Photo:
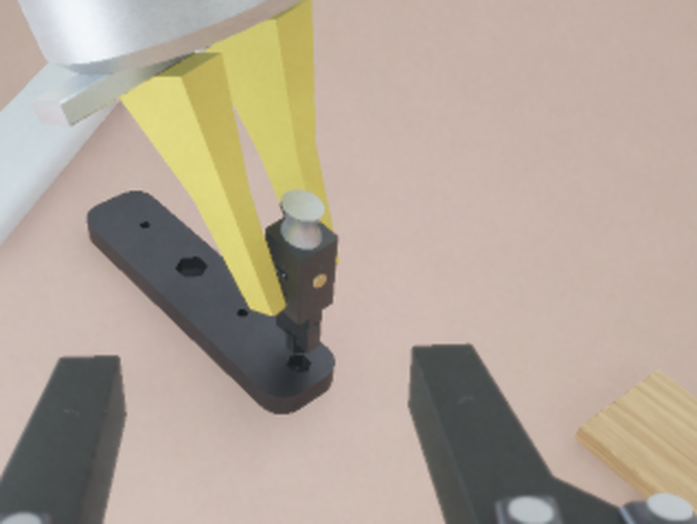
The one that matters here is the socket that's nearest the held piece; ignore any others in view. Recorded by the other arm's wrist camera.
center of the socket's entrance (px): (298, 363)
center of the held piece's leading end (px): (297, 345)
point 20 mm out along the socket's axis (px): (303, 320)
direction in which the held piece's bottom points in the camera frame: [0.02, 0.60, 0.80]
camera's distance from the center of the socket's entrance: 28.3 cm
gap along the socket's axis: 3.7 mm
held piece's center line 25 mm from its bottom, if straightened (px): (302, 289)
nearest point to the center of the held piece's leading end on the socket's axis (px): (299, 356)
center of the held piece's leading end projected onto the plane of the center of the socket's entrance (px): (296, 353)

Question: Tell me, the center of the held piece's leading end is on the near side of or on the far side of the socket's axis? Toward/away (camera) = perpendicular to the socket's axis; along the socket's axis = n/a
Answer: far side

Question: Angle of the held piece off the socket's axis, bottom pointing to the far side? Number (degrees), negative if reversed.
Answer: 5

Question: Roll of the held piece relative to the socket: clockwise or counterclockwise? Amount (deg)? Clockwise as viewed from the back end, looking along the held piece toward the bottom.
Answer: Hard to tell from this view: probably between 13 degrees clockwise and 16 degrees counterclockwise. I'd look again from closer, or from another side.

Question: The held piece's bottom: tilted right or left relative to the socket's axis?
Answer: right

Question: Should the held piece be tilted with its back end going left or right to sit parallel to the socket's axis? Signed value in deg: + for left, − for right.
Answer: -2
